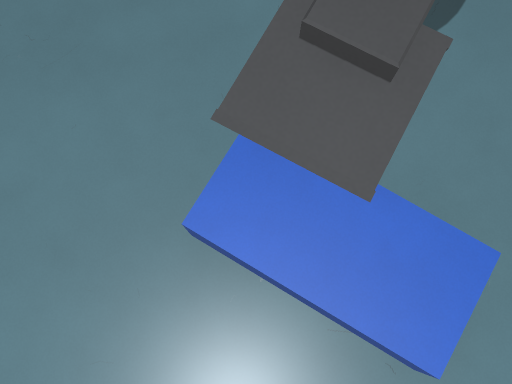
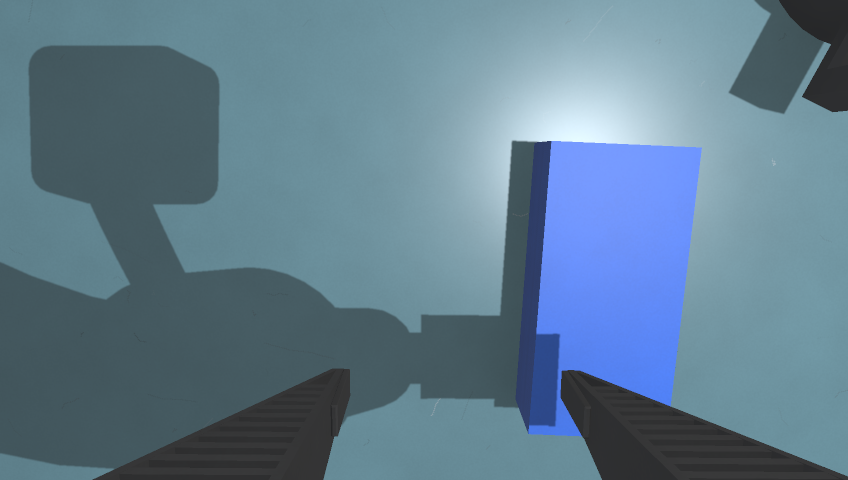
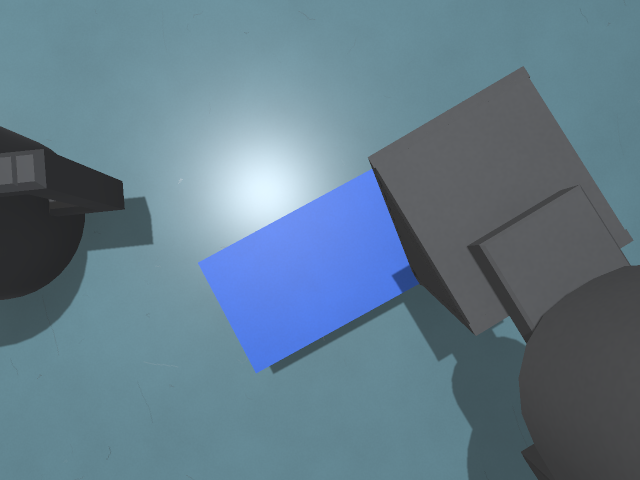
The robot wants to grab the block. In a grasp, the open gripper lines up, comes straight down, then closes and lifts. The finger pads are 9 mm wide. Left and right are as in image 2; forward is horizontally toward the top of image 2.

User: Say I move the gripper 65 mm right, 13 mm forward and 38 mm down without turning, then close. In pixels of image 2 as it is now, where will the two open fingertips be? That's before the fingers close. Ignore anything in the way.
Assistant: (540, 305) and (713, 306)

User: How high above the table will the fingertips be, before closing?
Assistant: 13 mm

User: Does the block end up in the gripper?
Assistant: No
